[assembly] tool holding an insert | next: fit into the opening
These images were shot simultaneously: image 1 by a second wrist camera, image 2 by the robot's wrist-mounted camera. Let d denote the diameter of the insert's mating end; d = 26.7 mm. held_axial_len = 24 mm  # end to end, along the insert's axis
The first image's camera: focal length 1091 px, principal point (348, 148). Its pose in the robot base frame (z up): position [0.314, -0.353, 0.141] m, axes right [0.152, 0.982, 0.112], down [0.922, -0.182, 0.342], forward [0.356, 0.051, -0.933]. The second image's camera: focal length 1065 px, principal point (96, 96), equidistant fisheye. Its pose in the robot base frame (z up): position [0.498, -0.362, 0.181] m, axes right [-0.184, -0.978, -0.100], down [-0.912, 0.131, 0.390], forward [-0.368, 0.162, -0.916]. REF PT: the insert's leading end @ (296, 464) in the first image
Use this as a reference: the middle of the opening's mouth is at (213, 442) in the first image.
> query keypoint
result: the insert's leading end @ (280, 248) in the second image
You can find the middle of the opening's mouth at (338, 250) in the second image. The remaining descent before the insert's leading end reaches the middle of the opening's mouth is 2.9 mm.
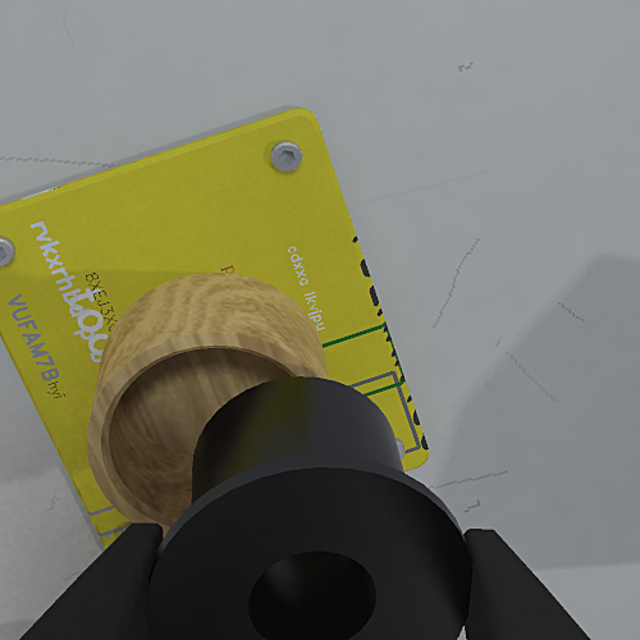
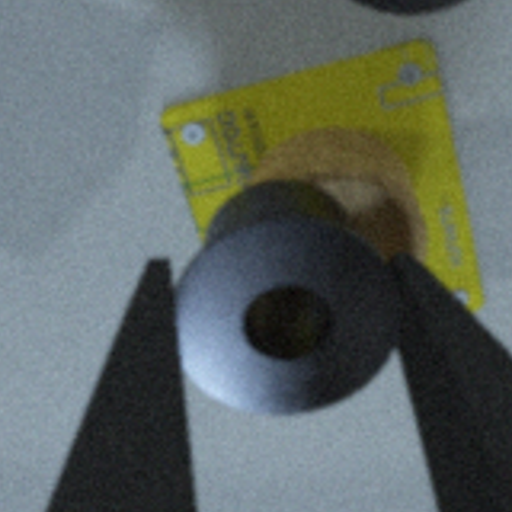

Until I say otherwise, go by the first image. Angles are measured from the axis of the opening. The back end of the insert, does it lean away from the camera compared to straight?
Yes
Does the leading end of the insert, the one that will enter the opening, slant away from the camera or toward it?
toward
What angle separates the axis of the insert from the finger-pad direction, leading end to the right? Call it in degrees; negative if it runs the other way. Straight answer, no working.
-6
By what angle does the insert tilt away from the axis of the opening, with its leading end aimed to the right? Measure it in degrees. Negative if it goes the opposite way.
0
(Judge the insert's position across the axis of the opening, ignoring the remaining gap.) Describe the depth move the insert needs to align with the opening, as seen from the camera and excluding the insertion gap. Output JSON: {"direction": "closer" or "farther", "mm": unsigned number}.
{"direction": "closer", "mm": 2.3}
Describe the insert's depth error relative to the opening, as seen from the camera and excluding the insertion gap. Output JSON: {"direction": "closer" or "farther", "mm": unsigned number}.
{"direction": "farther", "mm": 2.3}
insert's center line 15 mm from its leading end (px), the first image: (305, 545)
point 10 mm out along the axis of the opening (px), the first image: (213, 490)
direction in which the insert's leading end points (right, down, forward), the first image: [-0.12, -0.37, 0.92]
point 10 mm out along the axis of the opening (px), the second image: (343, 281)
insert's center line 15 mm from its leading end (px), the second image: (284, 293)
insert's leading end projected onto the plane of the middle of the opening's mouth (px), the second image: (279, 239)
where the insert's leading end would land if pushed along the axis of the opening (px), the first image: (294, 450)
